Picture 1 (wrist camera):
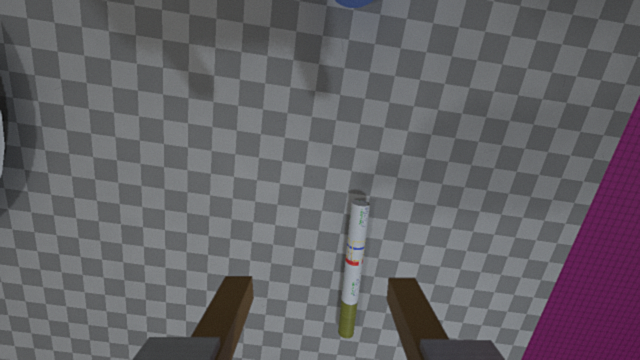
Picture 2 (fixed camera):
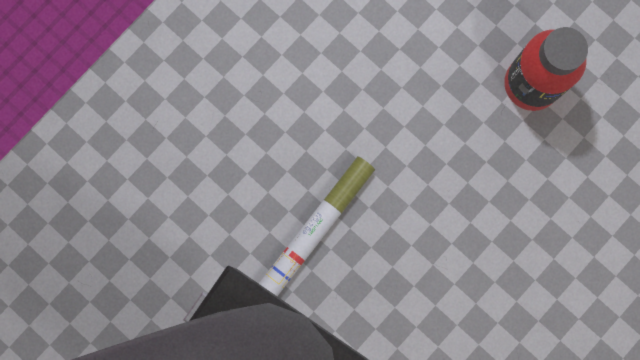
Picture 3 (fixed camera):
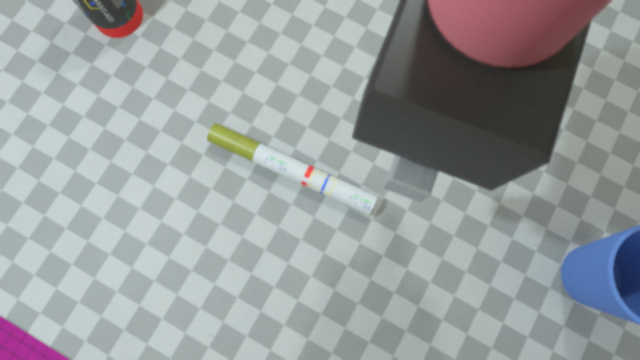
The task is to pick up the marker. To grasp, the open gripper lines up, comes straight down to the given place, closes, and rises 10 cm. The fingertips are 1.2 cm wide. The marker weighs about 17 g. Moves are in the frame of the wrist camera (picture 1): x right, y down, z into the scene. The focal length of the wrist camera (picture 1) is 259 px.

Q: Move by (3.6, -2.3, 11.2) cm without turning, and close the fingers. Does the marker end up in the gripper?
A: Yes
